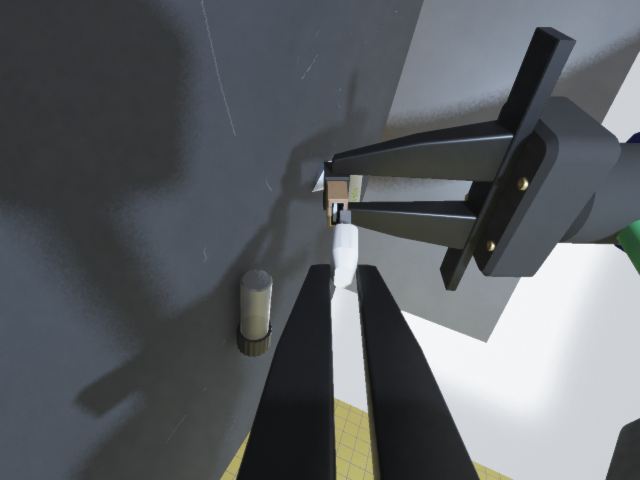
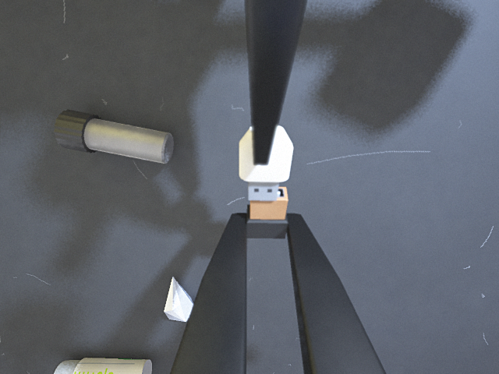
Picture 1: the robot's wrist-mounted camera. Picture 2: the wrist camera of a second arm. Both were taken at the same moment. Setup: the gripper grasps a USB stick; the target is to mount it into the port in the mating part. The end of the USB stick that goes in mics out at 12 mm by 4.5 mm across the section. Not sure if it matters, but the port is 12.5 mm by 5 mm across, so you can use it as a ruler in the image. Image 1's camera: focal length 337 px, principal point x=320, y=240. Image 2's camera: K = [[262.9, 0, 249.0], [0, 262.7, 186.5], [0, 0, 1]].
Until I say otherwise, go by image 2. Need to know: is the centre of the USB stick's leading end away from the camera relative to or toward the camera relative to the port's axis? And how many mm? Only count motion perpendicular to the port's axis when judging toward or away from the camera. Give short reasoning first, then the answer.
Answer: Image 2: leading end at x=262, y=197, port at x=269, y=192
Image 1: leading end at x=344, y=221, port at x=337, y=214
Let g be the gap along the axis, d the offset away from image 2's camera, and s the offset to the right in image 2
s ≈ -2.7 mm
In image 2 it looks -2.2 mm out along the axis: 0.71 g + 0.71 d + 0.01 s = -2.2
In image 1 it looks 3.1 mm across the axis (right is positive): -0.98 d + 0.2 s = 3.1
Solving: g = 0.7 mm, d = -3.7 mm
So: Toward, 3.7 mm
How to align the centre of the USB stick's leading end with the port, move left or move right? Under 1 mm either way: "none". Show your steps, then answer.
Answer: Leading end at x=262, y=197, port at x=269, y=192
Gap along the axis ≈ 0.6 mm
Pushed straight in, it lands at x=262, y=198
Its miss has a component of 6.4 px left
Scale that way ≈ 2.35 px/mm
Offset = 6.4 / 2.35 = 2.7 mm
So: Right
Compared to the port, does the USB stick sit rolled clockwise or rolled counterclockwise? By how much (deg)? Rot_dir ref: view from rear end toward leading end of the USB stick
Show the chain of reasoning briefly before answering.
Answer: Across its leading end, its midline runs from x=247, y=197 to x=276, y=197
Matched to the port, that would run from x=247, y=197 to x=276, y=197
So it's rolled about 0°
So: 0°
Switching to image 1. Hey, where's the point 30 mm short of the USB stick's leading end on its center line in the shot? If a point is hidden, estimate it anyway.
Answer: x=343, y=275
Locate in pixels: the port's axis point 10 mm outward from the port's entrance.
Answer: x=338, y=230
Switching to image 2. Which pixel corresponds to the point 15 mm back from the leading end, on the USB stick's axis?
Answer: x=264, y=168
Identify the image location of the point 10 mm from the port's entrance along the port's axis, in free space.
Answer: x=270, y=175
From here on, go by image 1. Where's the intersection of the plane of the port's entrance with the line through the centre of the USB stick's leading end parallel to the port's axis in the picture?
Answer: x=344, y=220
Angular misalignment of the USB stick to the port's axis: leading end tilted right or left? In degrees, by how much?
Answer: Right, 4°
